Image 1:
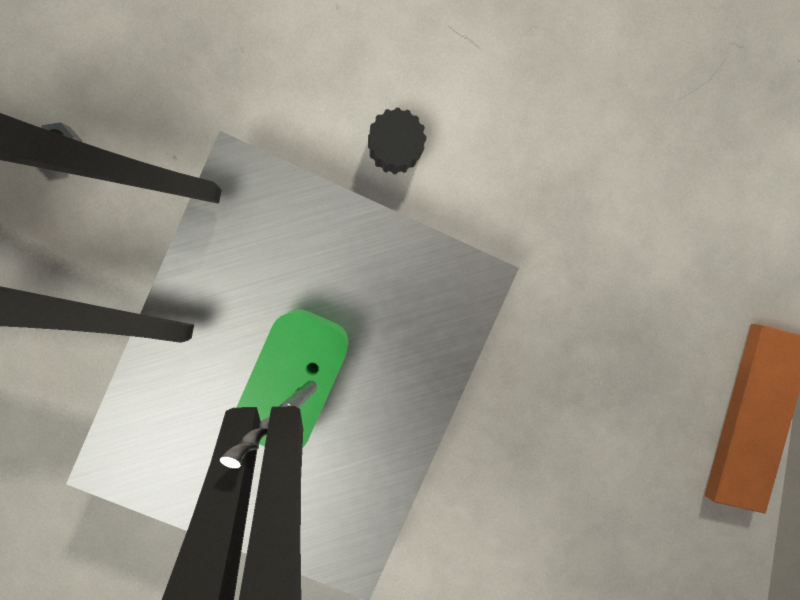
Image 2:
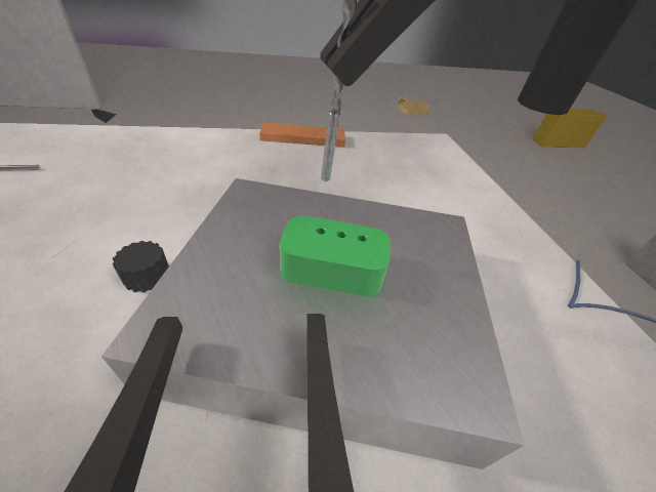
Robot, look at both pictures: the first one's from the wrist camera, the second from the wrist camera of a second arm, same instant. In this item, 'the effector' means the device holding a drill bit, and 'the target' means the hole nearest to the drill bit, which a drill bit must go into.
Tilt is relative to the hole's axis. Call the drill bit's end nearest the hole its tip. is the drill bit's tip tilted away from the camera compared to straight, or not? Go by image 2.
yes

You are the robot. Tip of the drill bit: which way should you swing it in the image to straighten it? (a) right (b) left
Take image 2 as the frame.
a

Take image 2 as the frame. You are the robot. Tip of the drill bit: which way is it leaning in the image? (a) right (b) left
b

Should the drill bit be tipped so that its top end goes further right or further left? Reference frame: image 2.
left

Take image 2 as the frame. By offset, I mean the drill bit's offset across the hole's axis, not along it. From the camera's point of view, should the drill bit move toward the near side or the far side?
Toward the near side.

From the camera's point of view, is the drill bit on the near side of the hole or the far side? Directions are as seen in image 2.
The far side.

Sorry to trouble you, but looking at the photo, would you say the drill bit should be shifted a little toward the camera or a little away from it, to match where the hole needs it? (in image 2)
toward
